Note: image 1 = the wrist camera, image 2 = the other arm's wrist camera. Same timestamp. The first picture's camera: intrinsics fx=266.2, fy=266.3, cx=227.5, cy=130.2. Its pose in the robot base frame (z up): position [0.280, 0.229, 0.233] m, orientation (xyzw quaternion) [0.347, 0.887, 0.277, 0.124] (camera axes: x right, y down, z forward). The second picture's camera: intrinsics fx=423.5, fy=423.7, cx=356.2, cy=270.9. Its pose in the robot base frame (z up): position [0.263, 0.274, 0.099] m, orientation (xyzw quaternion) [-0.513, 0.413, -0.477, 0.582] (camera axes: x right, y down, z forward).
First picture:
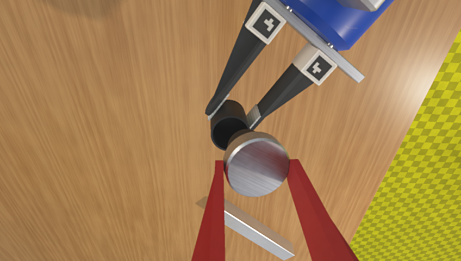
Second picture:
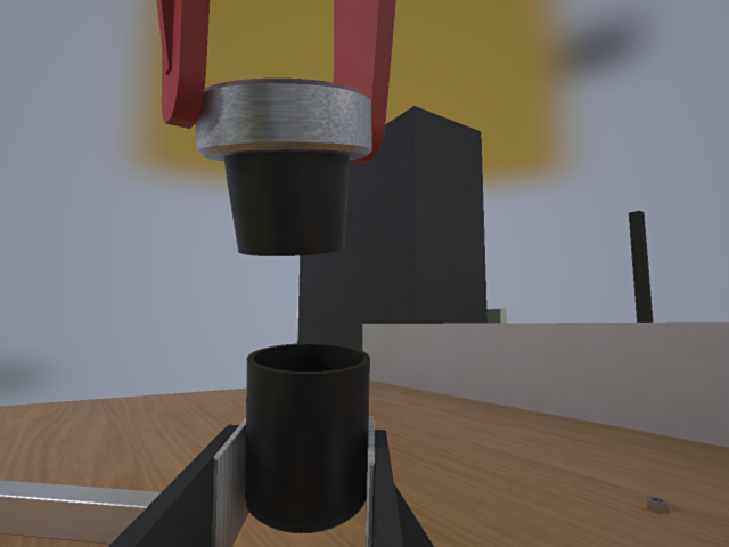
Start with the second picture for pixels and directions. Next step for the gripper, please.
Tilt the gripped bung's rear end 4° right and 8° farther from the camera, pivoting on its leading end. Move the gripped bung 3.9 mm right and 6.8 mm farther from the camera. Then push it straight in.
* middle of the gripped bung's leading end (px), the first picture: (245, 145)
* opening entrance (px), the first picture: (230, 134)
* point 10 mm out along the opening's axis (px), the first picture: (231, 141)
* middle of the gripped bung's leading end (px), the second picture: (292, 248)
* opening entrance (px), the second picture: (309, 356)
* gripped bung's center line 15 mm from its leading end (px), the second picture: (288, 170)
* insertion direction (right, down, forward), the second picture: [-0.02, 1.00, 0.04]
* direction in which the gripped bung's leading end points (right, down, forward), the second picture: [0.02, 0.98, 0.18]
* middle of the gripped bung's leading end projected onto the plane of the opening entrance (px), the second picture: (290, 364)
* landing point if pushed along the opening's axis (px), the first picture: (240, 128)
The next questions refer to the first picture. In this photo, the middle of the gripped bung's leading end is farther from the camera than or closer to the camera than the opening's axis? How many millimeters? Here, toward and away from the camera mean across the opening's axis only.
2.9 mm closer
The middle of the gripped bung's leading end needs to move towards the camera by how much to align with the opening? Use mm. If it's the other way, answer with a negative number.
-2.9
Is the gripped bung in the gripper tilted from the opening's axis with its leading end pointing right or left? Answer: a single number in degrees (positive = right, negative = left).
-8
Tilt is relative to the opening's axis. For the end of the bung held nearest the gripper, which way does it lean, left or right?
right
